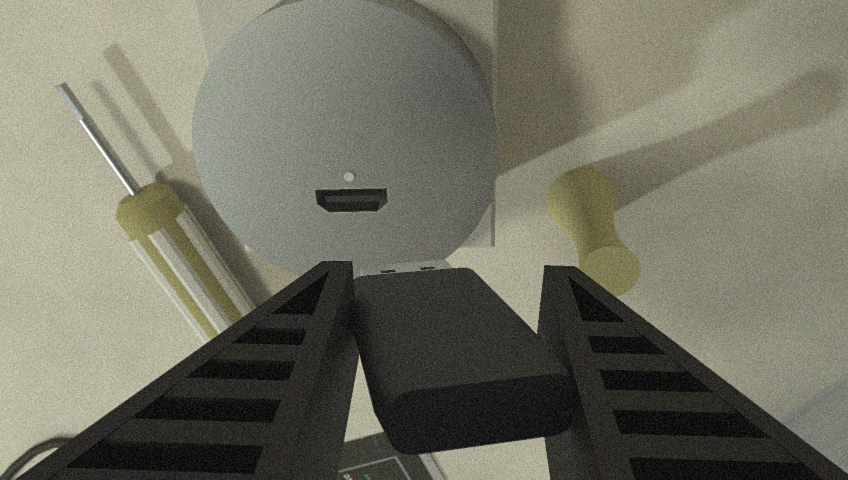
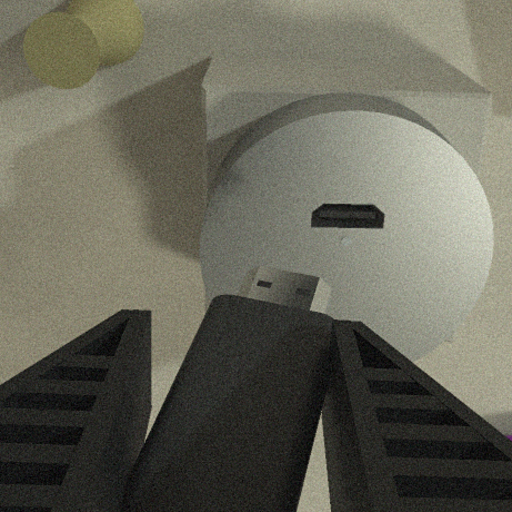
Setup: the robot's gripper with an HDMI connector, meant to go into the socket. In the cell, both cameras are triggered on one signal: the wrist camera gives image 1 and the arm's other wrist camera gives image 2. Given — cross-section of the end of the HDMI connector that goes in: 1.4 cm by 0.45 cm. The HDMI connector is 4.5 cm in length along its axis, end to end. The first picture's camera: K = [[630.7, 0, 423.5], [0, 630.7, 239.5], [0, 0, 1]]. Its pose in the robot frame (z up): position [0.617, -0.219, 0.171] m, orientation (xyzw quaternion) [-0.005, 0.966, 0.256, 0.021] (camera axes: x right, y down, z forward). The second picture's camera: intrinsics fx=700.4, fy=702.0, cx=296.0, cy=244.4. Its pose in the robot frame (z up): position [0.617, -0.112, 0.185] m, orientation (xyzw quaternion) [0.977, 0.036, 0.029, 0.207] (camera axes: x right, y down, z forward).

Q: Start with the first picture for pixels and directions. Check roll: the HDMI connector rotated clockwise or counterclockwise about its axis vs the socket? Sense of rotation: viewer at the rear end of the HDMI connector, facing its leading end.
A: Clockwise

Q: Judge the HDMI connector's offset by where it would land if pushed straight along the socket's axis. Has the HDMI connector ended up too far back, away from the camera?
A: No

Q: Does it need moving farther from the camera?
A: Yes.

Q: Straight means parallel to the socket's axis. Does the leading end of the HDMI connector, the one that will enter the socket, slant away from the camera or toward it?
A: away

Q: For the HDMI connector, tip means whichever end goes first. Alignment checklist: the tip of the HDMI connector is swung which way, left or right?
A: left

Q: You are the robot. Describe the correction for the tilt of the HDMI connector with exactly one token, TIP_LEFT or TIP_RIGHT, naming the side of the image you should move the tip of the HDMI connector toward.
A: TIP_RIGHT
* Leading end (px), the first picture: [403, 275]
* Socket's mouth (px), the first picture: [351, 200]
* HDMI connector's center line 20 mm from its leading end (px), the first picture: [429, 319]
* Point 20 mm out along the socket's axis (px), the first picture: [335, 250]
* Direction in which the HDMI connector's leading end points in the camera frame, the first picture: [-0.20, -0.23, 0.95]
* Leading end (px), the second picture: [289, 280]
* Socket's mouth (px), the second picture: [348, 215]
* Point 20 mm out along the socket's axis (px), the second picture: [360, 258]
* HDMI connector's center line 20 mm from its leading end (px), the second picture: [256, 373]
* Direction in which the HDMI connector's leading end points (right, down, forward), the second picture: [0.22, -0.61, 0.76]
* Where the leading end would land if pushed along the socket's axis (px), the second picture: [284, 215]
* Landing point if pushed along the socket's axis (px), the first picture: [413, 198]

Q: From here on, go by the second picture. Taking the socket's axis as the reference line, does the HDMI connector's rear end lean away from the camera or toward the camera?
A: Away
